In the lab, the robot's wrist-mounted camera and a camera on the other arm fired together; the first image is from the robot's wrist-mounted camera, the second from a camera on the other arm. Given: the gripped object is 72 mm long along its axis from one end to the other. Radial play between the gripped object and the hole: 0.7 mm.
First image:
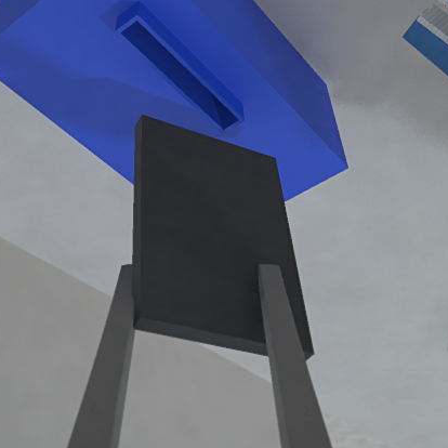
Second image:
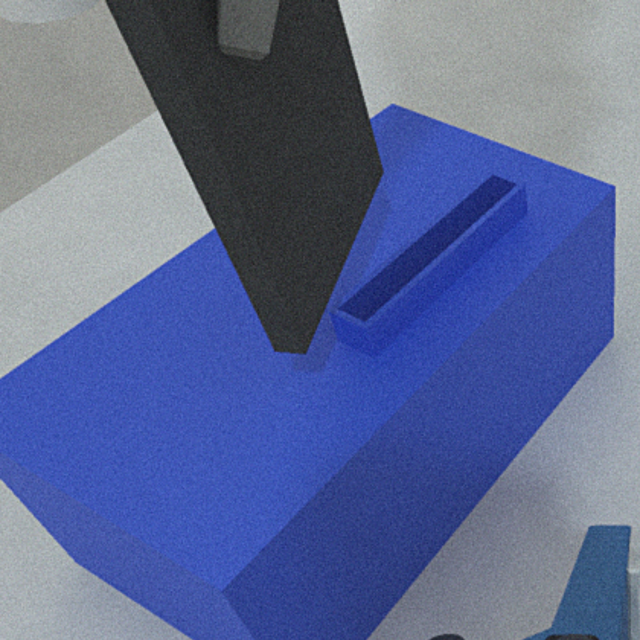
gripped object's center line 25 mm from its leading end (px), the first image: (213, 199)

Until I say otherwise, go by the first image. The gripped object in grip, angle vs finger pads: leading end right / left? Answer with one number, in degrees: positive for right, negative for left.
-3

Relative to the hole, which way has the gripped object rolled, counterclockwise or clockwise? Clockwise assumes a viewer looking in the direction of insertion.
counterclockwise

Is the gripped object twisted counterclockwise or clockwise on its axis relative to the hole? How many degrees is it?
24° counterclockwise

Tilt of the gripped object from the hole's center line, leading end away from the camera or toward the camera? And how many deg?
2° toward

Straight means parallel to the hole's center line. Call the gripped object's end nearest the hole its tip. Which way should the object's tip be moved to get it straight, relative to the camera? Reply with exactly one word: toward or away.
away
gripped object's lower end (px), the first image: (207, 142)

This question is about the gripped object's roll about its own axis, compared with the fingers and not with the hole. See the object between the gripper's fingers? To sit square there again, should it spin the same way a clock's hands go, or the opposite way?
It should spin the opposite way to a clock's hands, by 27°.
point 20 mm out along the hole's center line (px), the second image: (419, 161)
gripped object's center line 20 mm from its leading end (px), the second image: (304, 170)
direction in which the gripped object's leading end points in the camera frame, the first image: [-0.06, -0.69, 0.73]
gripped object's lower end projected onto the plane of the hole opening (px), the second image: (344, 287)

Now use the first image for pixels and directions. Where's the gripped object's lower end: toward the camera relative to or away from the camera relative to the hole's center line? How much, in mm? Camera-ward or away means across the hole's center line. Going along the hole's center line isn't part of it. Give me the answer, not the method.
19.8 mm away

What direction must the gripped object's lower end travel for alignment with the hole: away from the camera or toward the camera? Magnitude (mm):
19.8 mm toward

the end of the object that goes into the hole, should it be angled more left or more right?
right
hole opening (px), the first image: (183, 78)
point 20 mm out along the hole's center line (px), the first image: (183, 119)
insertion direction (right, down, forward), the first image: [-0.02, -0.66, 0.75]
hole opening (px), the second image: (434, 241)
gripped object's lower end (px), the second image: (334, 254)
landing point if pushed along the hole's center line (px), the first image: (206, 125)
